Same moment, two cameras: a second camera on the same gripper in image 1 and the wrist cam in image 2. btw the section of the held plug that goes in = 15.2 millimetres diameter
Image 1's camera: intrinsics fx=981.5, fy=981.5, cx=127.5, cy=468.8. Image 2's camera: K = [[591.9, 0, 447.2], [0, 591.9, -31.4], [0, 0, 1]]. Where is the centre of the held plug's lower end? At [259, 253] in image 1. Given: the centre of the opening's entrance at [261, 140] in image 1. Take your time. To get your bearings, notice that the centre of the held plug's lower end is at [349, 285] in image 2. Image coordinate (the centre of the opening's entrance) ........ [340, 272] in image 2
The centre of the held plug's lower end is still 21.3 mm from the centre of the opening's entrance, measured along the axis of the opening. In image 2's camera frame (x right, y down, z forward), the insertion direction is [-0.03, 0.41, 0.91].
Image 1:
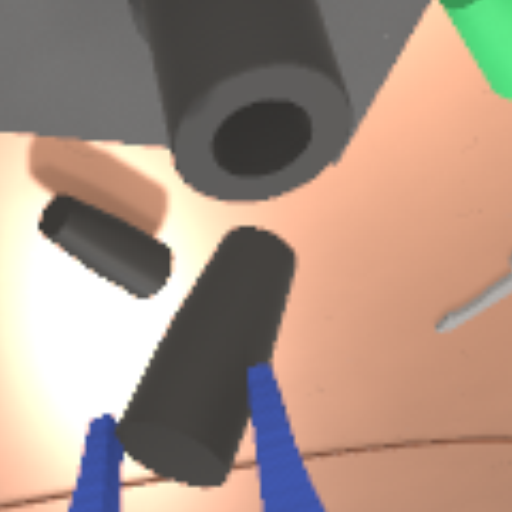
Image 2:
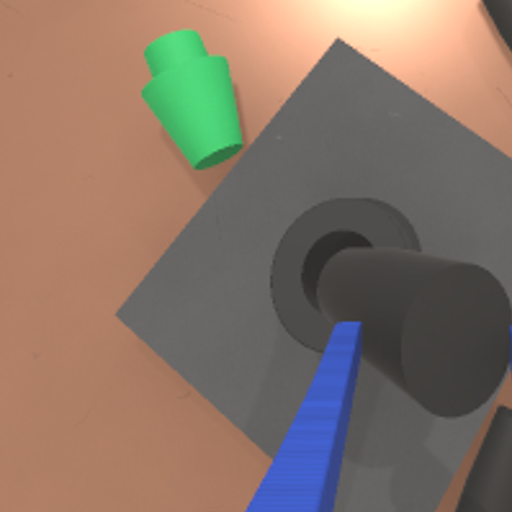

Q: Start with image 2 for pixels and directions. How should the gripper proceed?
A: Swing the held plug's tail end 30° left and 6° up in the image, pivoting on its tip. Shift the held plug 4.4 mm left and 0.9 mm up in the image. Then slide it straight in.
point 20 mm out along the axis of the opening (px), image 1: [288, 240]
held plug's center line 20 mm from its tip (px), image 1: [209, 365]
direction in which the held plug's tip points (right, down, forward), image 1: [0.39, -0.85, 0.36]
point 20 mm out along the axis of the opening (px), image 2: [325, 278]
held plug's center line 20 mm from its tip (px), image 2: [404, 311]
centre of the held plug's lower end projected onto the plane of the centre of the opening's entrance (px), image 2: [362, 277]
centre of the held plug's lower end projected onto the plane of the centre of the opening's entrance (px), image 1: [233, 146]
